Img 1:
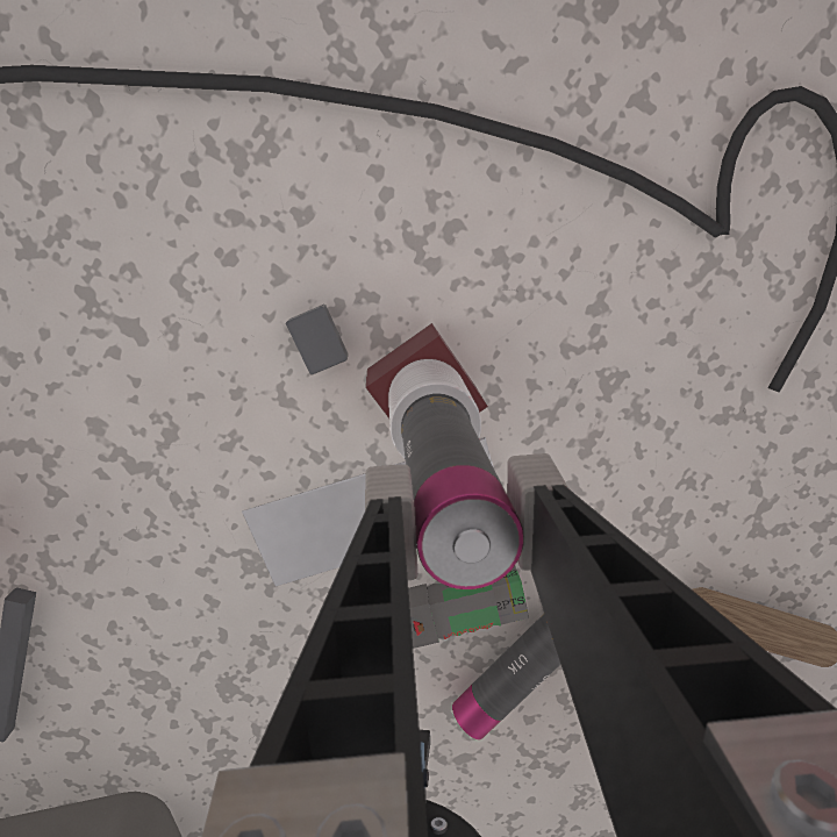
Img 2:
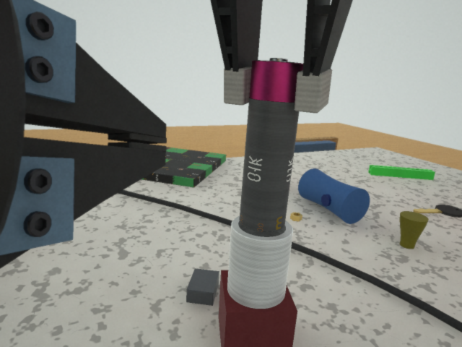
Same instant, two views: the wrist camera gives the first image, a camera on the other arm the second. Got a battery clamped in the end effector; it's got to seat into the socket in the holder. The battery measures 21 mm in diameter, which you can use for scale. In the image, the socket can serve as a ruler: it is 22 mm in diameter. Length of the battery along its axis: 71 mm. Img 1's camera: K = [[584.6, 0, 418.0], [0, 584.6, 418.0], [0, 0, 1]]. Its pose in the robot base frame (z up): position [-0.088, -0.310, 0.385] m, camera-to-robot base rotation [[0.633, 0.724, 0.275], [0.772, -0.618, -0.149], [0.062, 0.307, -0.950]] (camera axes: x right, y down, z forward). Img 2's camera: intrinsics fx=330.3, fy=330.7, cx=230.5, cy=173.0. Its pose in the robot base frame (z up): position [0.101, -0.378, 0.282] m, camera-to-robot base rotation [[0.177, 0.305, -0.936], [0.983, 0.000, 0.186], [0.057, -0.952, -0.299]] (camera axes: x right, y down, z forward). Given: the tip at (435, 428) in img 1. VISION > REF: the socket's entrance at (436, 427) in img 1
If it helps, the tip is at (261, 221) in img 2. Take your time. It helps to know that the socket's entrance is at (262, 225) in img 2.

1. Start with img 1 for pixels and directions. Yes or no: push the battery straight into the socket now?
Yes. It's lined up and straight, so slide it straight in.
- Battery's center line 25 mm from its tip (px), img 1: (444, 458)
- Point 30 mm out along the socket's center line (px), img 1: (446, 464)
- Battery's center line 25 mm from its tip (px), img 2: (267, 170)
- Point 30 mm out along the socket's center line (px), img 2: (267, 162)
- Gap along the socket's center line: 2 mm
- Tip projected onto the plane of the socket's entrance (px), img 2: (261, 225)
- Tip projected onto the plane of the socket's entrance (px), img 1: (435, 427)
